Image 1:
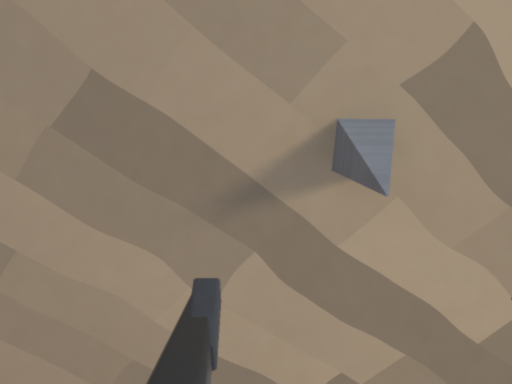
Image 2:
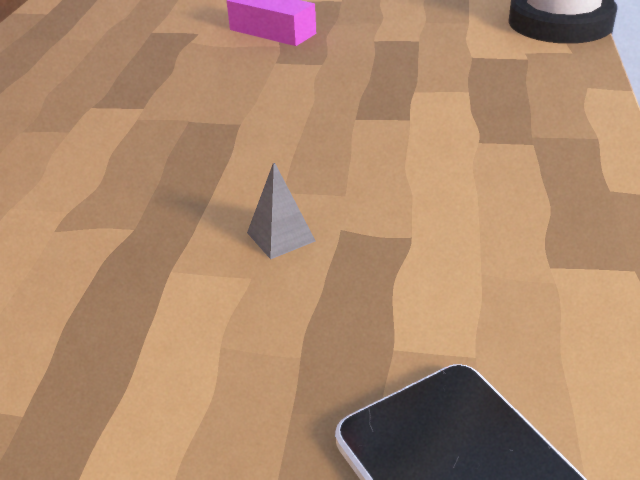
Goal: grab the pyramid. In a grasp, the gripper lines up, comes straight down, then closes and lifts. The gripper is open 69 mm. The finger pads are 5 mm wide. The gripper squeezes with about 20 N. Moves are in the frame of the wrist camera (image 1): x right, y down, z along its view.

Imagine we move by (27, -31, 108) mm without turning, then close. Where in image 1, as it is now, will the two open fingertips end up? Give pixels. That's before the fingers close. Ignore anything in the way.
(297, 174) and (444, 173)

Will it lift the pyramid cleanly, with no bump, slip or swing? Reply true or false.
true

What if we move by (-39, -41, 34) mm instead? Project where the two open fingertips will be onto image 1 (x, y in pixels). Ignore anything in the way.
(103, 132) and (327, 130)

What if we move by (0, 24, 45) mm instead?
(231, 334) and (439, 332)

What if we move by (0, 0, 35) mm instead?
(229, 265) and (450, 263)
